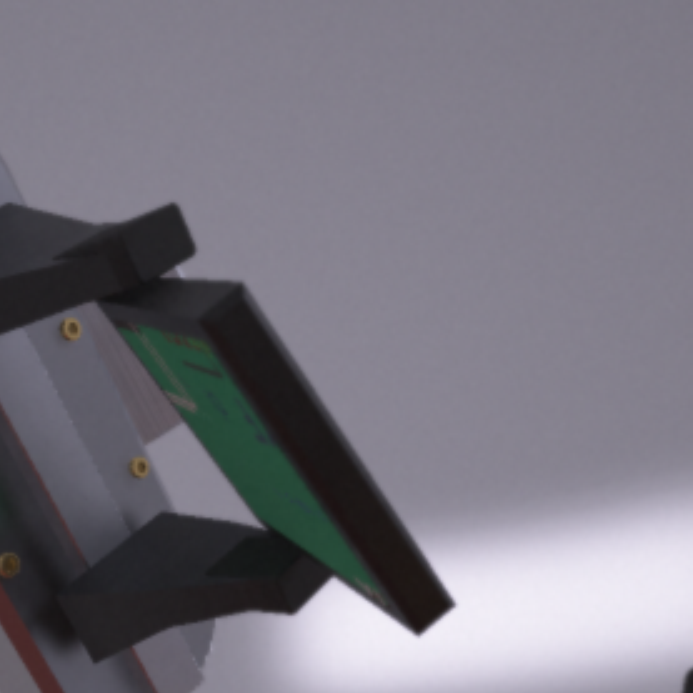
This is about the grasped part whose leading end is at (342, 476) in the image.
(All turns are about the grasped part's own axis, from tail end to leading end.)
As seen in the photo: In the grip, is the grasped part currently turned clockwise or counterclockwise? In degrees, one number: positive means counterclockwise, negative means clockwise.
11
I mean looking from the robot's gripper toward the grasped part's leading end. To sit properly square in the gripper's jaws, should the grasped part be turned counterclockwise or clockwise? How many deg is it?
11 degrees counterclockwise
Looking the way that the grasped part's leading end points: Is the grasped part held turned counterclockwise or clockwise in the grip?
Clockwise
